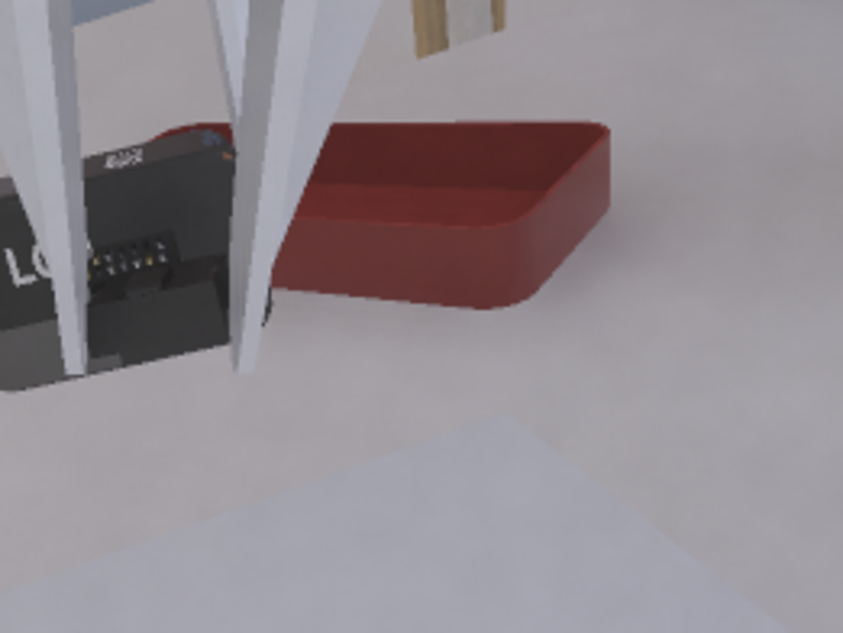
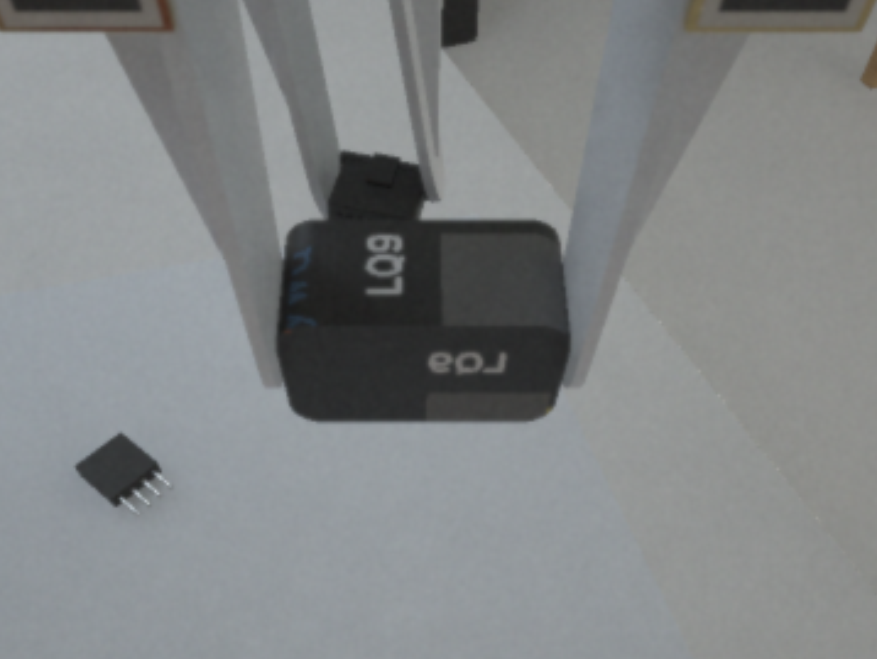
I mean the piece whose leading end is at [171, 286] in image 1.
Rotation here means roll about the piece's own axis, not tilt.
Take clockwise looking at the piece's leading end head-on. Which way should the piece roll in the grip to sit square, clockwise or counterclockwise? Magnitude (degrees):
Counterclockwise, 16 deg
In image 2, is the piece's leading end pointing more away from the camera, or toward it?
Toward
